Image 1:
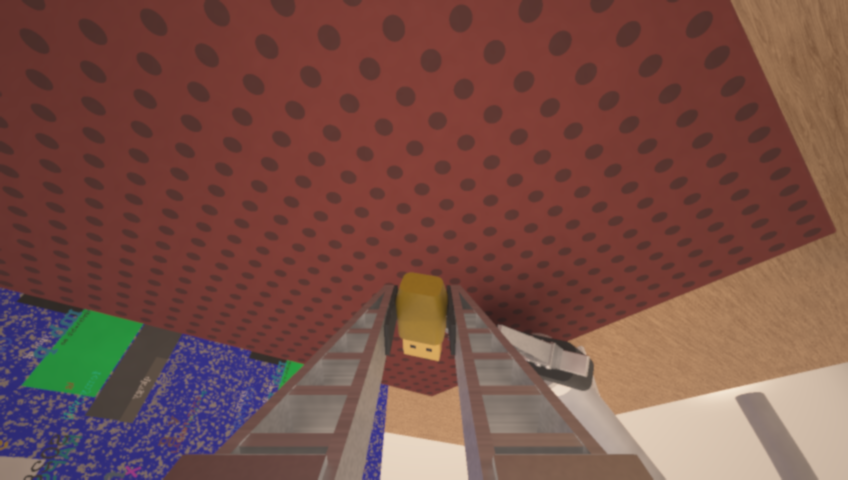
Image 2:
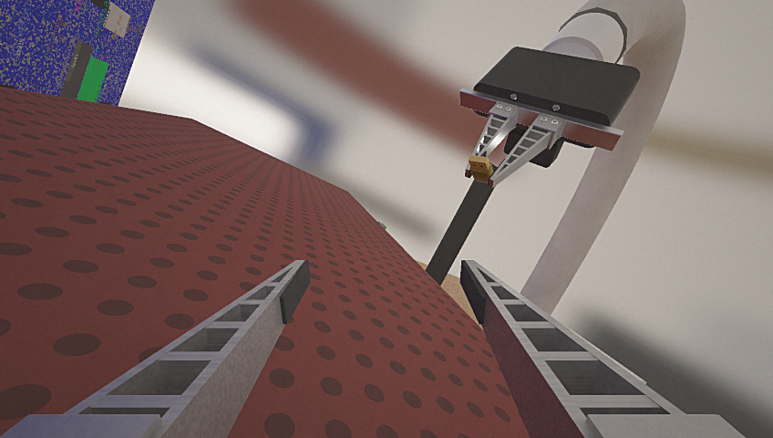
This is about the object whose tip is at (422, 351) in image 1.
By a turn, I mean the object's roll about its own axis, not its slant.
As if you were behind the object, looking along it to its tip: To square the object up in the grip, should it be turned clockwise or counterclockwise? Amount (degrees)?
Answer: 12.8° counterclockwise
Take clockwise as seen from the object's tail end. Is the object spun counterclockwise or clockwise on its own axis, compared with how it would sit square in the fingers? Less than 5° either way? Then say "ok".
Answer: clockwise
